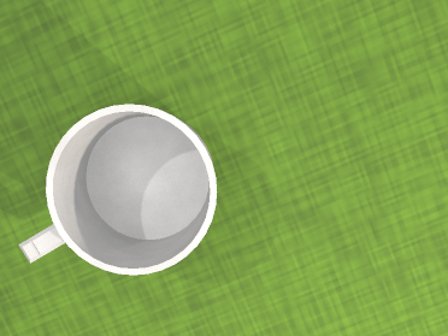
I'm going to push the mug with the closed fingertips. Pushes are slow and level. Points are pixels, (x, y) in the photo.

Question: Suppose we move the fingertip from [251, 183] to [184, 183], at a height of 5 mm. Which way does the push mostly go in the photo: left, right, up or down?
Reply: left

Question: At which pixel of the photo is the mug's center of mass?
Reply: [134, 188]

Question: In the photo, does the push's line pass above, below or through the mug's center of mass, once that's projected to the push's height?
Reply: Through it

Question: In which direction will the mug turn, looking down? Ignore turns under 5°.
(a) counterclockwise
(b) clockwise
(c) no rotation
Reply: c
